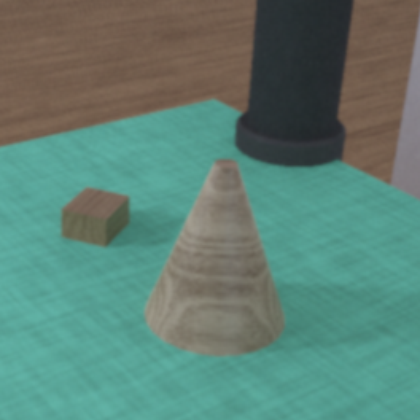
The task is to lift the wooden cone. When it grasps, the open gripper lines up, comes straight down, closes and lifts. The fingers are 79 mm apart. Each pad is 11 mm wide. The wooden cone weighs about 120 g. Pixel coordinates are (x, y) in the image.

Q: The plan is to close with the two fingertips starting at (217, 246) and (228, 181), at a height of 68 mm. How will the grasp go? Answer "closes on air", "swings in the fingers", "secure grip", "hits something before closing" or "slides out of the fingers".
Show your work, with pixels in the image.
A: Way in: clear.
The fingers overlap it by 29 mm from their tips.
Width at the pads: 31 mm
Once gripped, the pads press on it about 20° from head-on.
Weight: about 120 g
Center of mass: (217, 273), 1 mm horizontally from the middle of where it's gripped
The pads can hold that.
Answer: secure grip
